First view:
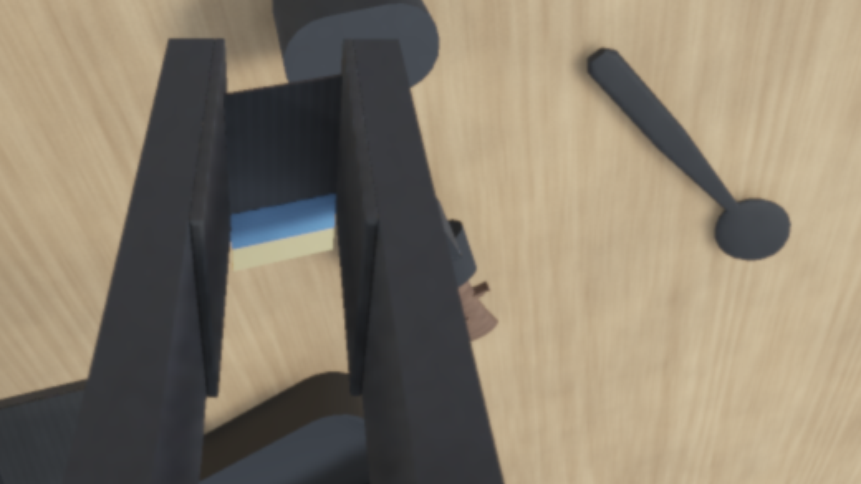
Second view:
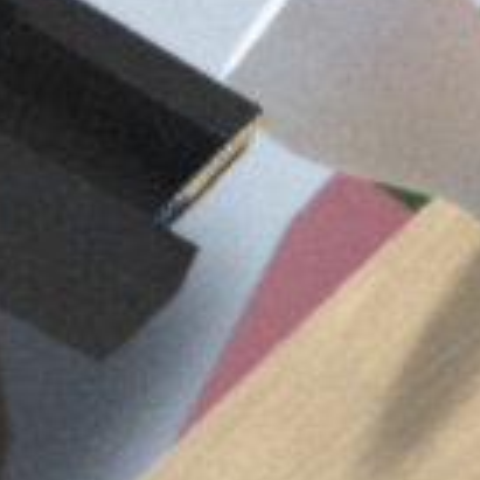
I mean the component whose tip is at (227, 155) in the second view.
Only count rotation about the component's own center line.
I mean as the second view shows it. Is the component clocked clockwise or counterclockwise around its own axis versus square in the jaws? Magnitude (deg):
16° clockwise
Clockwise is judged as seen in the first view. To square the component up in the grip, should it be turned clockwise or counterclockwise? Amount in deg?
16° clockwise
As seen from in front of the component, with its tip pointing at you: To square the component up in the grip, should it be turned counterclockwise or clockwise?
Counterclockwise
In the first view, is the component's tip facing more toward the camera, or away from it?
Away
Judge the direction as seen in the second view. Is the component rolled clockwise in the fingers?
Yes
